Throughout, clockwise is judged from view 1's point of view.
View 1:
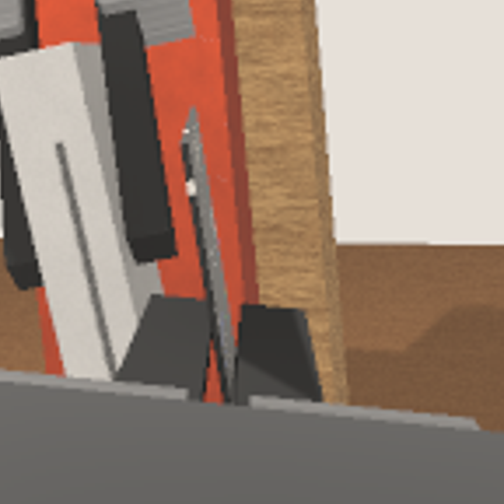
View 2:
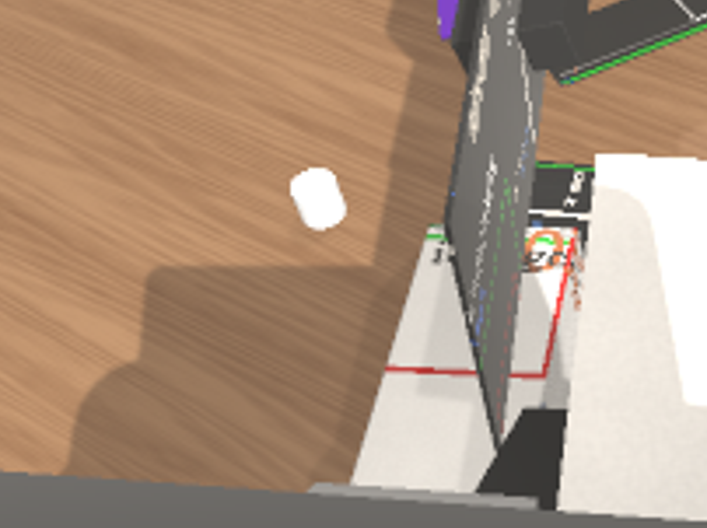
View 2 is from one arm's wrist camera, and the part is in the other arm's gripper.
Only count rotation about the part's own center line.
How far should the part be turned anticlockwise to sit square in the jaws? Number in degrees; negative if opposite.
-15
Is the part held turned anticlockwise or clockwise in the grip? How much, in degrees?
Anticlockwise, 15°
